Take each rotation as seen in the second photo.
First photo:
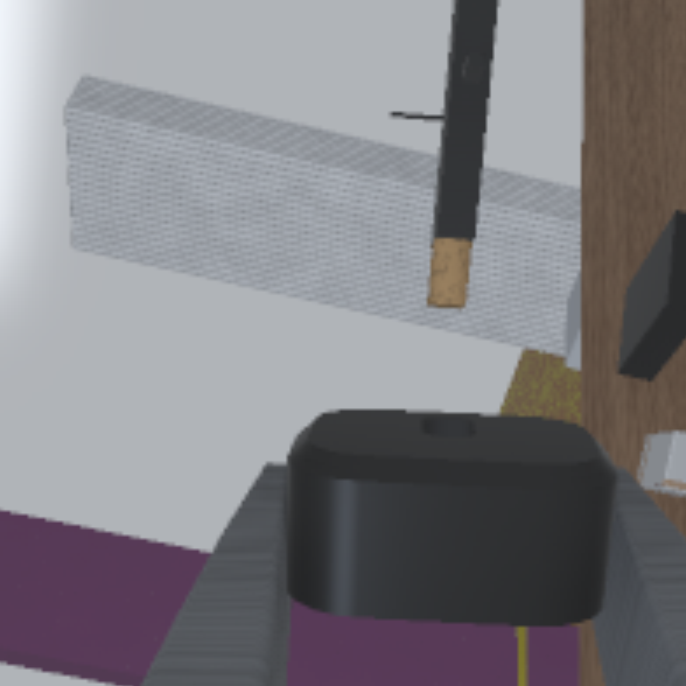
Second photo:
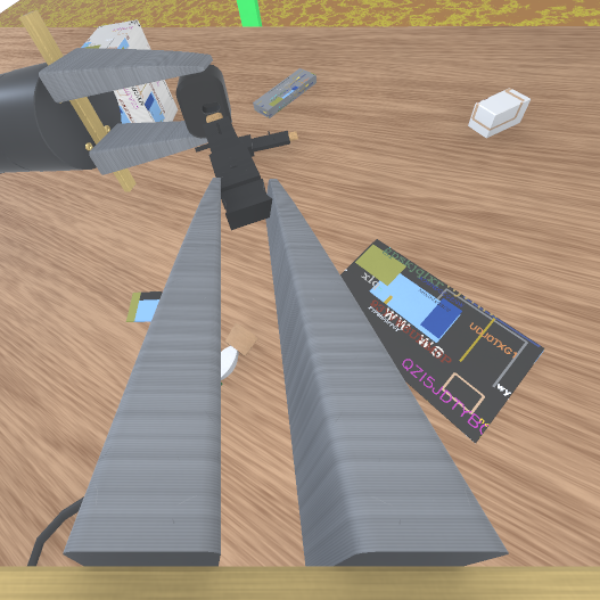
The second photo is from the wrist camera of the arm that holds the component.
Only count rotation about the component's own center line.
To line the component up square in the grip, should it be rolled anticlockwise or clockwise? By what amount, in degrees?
Clockwise, 17 degrees
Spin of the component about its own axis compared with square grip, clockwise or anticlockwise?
Anticlockwise
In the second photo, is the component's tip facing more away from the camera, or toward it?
Away
